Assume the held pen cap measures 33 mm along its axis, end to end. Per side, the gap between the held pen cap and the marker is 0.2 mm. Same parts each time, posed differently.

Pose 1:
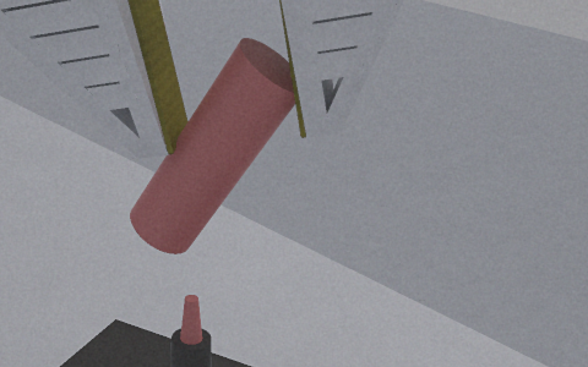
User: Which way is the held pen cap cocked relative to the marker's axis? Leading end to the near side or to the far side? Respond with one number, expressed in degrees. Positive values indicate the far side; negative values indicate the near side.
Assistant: 10

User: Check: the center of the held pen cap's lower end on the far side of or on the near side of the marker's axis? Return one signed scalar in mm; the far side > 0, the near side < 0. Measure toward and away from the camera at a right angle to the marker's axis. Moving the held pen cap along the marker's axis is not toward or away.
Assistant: 1.7

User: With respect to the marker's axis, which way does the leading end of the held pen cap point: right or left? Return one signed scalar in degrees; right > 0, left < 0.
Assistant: -29

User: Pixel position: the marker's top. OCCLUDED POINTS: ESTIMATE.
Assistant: (191, 298)

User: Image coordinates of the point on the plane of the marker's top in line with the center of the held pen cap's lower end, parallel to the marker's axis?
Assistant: (161, 292)

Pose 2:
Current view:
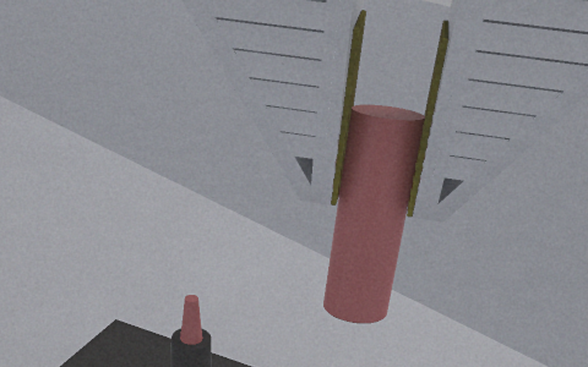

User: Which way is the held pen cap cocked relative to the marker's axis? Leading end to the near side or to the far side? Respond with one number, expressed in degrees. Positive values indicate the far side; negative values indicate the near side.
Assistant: -9

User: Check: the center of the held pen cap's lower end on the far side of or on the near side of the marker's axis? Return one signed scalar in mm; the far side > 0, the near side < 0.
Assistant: -0.8

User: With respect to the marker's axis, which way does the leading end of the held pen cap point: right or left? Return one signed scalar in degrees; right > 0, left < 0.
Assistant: -1

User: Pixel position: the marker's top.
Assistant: (191, 298)

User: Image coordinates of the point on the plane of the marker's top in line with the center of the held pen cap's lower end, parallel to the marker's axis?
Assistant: (354, 314)

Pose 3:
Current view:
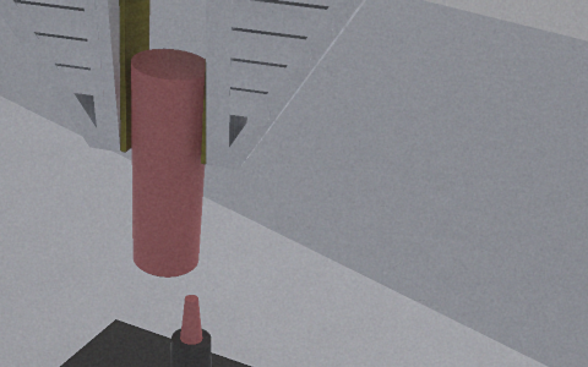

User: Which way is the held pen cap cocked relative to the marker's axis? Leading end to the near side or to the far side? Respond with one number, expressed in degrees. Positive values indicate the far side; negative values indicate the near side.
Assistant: 5

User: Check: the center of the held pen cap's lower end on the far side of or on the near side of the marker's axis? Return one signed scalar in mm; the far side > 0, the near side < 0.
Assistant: 2.0

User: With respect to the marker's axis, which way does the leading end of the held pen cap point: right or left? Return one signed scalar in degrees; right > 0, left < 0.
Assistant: -2

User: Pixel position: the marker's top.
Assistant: (191, 298)

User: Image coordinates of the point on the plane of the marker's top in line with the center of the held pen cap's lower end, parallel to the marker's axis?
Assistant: (166, 292)

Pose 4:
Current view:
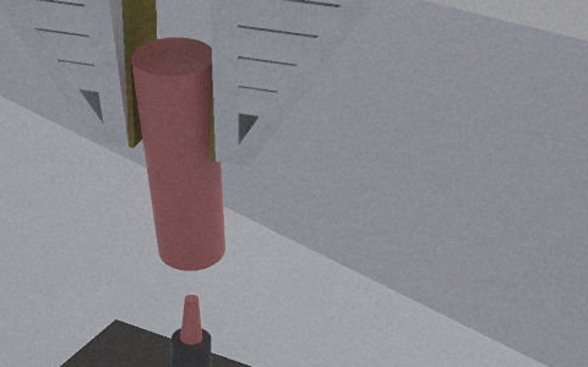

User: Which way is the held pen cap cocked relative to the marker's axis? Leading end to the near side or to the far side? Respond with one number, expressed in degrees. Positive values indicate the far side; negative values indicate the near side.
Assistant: 10

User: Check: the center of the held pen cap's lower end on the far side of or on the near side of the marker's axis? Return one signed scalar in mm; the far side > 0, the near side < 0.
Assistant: 0.0

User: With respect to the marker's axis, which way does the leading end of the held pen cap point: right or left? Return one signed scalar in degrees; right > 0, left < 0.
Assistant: 5

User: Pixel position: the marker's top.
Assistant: (191, 298)

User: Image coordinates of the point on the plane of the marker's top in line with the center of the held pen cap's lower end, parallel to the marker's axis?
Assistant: (191, 298)

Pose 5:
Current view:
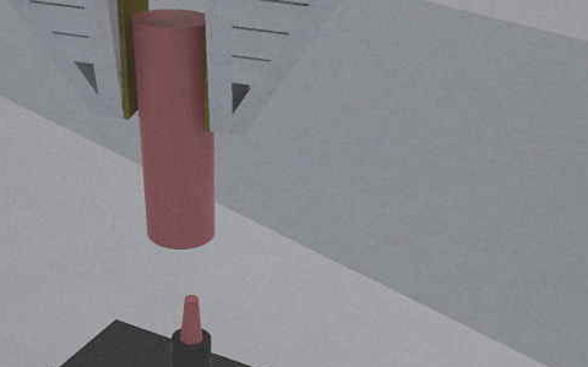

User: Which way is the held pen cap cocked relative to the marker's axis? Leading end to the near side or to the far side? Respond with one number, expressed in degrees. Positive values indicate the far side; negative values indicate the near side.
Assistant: -1

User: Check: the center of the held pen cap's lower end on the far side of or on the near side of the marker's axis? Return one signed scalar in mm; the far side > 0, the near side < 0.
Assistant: 0.9

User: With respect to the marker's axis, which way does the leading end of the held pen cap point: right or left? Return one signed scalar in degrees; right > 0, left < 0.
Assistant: 2

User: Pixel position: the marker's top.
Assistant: (191, 298)

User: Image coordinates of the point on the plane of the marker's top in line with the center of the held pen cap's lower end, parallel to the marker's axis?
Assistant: (181, 295)

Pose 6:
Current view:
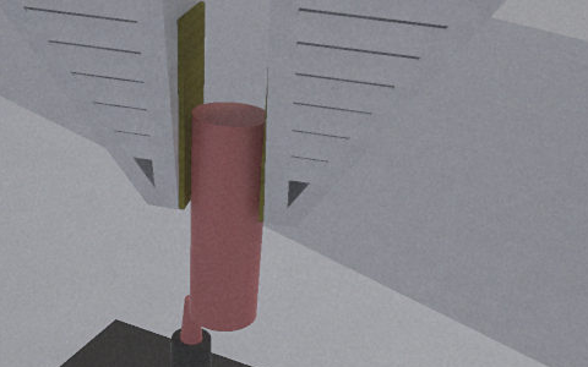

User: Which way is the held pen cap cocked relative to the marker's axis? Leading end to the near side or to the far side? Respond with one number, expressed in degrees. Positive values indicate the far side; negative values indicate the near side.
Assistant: -2

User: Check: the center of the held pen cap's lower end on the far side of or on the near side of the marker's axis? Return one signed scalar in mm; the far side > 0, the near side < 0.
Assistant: -7.0

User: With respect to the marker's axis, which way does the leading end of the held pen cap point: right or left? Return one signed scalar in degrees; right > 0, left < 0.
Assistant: 0

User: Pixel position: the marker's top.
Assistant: (191, 298)

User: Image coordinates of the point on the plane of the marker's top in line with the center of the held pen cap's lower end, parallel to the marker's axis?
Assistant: (222, 321)

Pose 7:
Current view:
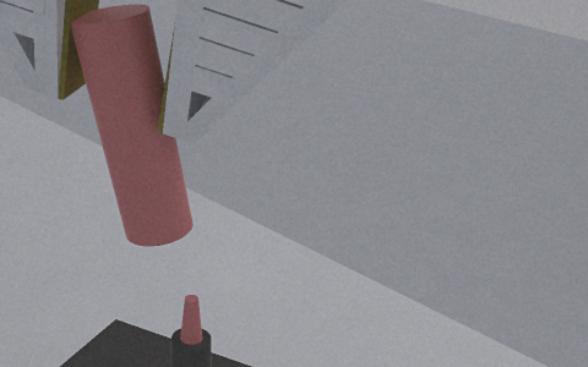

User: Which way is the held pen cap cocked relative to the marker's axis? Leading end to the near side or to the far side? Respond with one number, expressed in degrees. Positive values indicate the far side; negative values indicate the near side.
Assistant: -3

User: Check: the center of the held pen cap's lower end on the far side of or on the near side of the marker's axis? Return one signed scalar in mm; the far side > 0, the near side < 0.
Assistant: 1.0

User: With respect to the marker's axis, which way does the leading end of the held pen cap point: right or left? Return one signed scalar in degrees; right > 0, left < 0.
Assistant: 11

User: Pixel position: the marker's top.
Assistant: (191, 298)

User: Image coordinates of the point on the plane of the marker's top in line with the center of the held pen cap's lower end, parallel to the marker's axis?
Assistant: (161, 295)

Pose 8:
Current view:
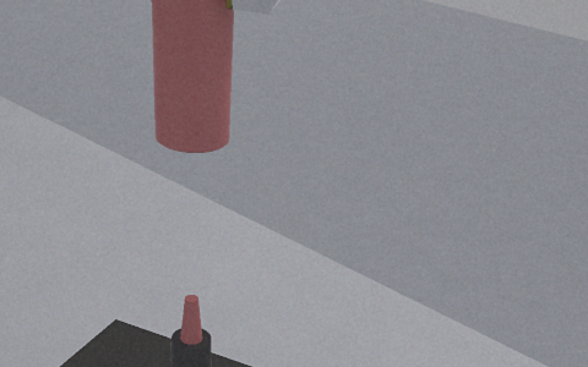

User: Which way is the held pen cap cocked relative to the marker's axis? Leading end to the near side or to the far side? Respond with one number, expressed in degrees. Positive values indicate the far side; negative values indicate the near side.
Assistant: 0

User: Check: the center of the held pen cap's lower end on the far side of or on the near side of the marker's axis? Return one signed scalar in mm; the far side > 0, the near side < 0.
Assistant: 0.0

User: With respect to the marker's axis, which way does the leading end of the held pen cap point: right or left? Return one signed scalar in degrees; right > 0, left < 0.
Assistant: 0

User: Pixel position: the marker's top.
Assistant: (191, 298)

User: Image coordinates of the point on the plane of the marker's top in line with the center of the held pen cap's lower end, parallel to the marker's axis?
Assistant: (191, 298)
